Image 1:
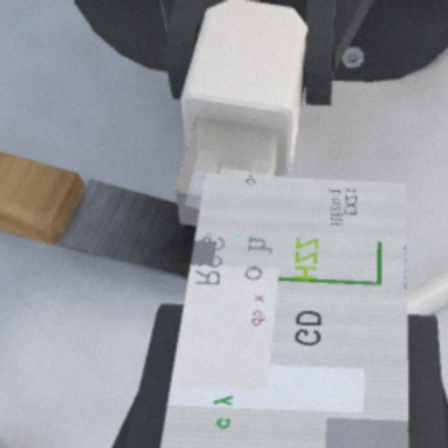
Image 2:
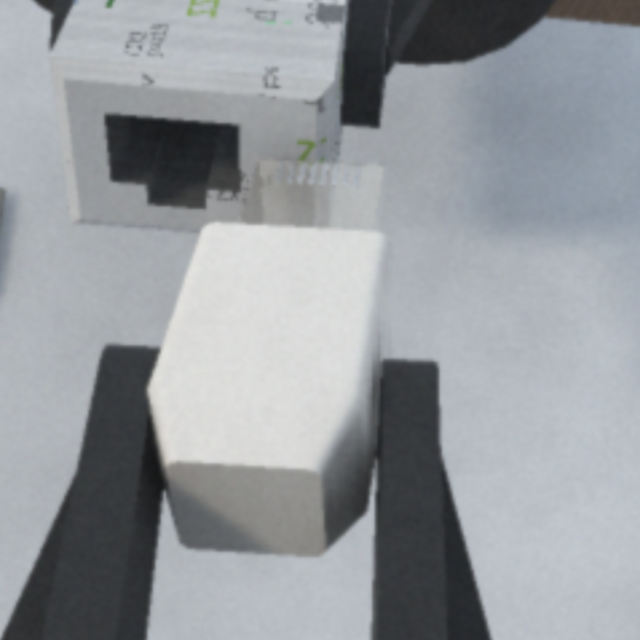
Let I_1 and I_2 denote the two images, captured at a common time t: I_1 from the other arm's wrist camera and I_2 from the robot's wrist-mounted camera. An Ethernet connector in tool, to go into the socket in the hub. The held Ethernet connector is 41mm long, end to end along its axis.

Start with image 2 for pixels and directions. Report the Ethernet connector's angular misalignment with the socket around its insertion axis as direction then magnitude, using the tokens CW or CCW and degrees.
CCW 3.9
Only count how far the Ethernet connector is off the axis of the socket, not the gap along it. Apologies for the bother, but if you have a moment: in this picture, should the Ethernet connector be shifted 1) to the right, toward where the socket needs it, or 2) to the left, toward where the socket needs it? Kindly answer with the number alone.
2
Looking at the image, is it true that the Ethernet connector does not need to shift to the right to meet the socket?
Yes
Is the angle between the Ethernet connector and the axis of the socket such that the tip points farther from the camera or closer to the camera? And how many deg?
1.0° closer
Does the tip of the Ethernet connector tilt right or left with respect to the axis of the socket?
right
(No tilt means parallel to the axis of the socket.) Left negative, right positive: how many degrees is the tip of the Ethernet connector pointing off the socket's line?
3.1°
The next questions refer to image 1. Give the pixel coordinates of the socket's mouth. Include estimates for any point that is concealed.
[322, 215]
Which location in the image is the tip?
[220, 213]
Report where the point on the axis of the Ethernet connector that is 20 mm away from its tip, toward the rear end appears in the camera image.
[242, 116]
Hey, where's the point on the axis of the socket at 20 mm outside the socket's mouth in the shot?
[328, 115]
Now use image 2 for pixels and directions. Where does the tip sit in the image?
[323, 191]
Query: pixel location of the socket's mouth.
[173, 153]
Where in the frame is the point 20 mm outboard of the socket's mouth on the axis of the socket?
[136, 283]
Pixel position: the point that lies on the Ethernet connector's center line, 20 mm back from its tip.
[292, 324]
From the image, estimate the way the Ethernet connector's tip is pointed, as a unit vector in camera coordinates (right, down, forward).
[0.07, -0.71, 0.70]
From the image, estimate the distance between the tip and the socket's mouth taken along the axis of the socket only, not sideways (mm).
1
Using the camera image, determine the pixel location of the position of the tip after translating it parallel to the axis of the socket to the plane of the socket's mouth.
[324, 184]
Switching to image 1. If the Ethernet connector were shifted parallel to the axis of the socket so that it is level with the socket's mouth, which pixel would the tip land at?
[219, 220]
